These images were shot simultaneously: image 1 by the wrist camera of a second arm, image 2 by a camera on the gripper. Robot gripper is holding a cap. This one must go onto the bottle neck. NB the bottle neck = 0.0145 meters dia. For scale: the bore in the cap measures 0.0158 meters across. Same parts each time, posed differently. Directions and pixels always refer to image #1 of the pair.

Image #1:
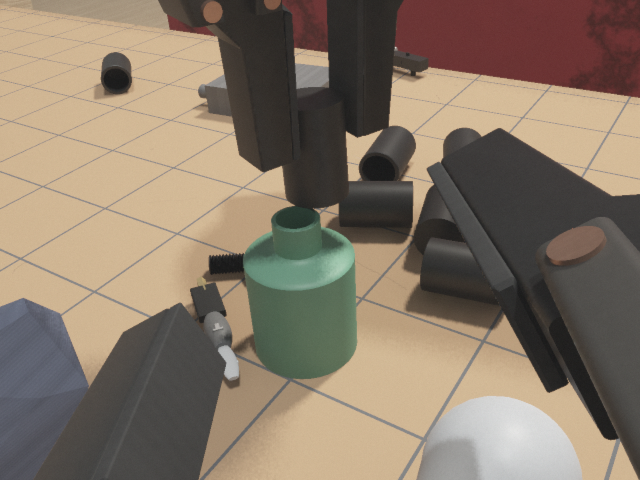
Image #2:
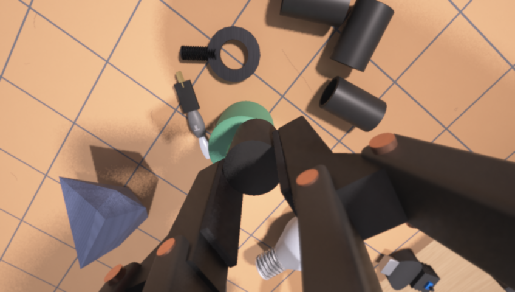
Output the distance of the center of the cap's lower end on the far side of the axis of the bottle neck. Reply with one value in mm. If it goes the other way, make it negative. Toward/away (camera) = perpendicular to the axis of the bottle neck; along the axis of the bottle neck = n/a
10
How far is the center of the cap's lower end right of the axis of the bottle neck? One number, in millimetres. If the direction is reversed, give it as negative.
7
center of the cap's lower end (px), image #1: [317, 193]
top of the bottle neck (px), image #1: [295, 217]

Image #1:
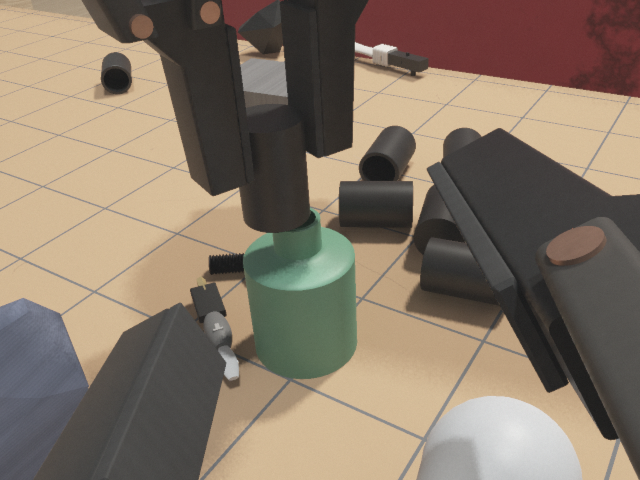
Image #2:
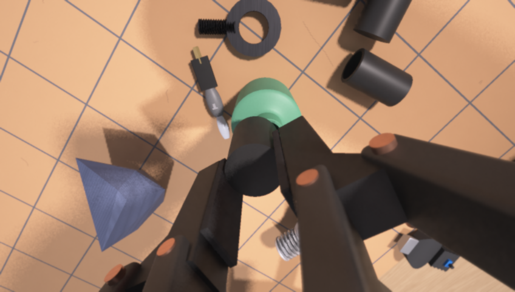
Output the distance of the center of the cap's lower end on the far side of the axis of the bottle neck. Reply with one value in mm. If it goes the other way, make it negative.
0
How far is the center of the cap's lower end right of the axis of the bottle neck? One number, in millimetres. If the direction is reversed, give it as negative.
-5
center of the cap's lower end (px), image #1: [276, 215]
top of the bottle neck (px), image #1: [295, 217]
